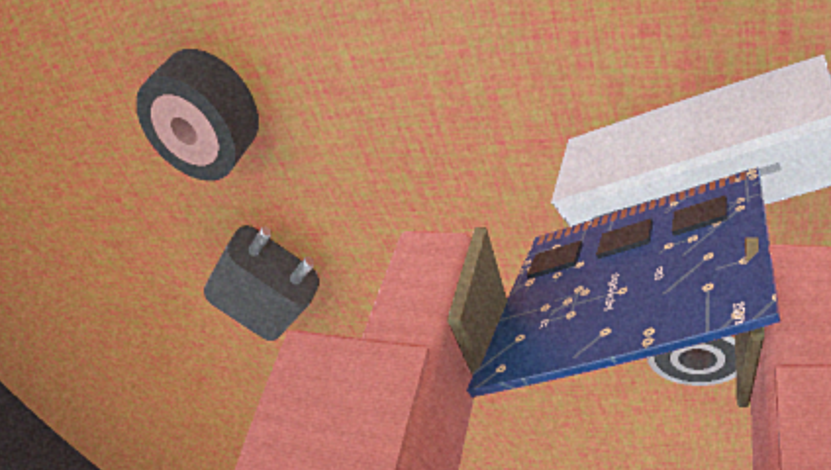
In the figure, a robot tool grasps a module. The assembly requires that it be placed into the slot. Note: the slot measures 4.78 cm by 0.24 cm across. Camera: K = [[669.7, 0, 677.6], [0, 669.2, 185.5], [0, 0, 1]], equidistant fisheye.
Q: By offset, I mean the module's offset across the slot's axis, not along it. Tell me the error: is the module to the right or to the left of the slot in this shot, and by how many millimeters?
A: To the left, 8.2 millimeters

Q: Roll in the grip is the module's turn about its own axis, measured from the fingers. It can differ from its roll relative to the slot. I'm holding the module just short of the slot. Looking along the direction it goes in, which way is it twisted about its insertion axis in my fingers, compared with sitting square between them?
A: Counterclockwise

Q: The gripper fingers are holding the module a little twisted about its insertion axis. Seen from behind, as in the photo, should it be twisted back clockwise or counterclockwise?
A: Clockwise

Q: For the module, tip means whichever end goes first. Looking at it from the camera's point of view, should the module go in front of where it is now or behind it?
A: behind

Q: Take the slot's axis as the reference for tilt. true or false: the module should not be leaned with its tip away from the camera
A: true

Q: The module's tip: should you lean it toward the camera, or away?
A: toward

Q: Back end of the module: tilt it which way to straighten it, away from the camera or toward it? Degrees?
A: Away from the camera, 16.1°

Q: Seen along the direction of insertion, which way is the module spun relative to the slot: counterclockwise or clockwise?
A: It's spun clockwise.
